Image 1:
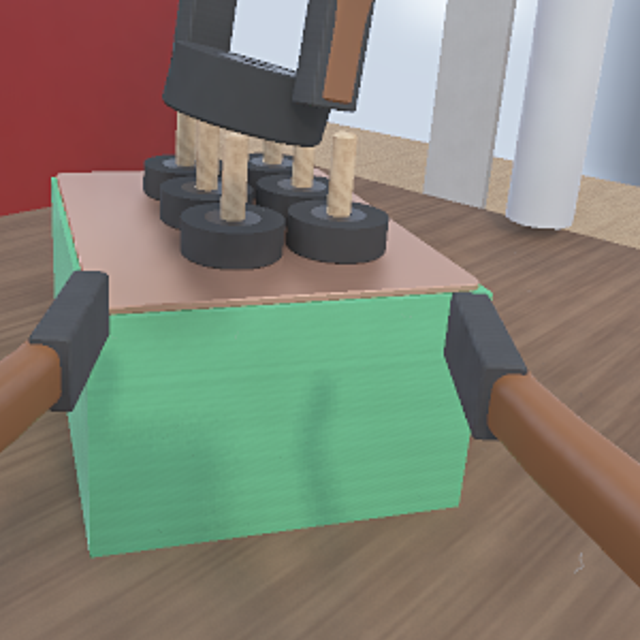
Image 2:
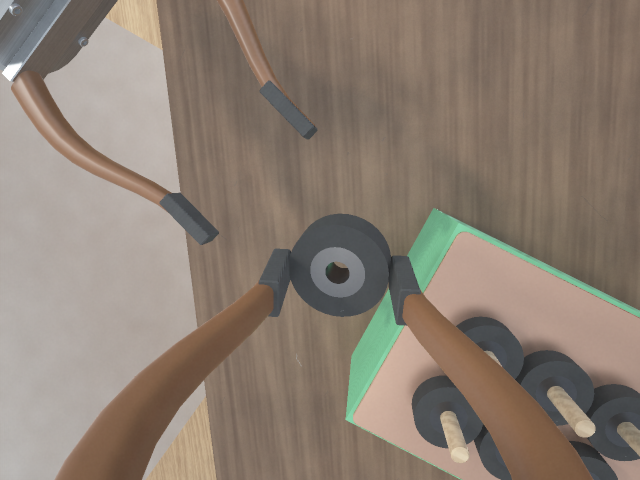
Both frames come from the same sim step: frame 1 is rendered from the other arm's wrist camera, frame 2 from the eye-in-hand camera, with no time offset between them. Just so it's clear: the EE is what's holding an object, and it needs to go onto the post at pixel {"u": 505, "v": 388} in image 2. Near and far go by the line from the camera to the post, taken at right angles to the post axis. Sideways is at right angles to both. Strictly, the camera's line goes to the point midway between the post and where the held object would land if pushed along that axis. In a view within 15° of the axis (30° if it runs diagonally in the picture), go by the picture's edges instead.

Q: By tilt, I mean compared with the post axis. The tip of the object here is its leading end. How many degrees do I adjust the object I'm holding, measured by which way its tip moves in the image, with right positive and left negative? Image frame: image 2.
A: -10°
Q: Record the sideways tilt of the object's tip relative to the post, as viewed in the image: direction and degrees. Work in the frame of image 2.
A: Right, 10°
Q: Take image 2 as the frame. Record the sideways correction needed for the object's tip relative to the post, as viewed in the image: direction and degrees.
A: Left, 10°
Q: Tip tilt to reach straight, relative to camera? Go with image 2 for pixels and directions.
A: 9° away from the camera.
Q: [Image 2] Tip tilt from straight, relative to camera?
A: 9° toward the camera.
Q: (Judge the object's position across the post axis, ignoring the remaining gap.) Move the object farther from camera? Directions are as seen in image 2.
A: Yes
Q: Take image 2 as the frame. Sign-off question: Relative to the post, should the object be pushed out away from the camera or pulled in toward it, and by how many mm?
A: Out away from the camera, 89.7 mm
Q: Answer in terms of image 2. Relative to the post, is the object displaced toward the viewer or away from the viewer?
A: Toward the viewer
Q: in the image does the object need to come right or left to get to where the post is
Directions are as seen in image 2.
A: right
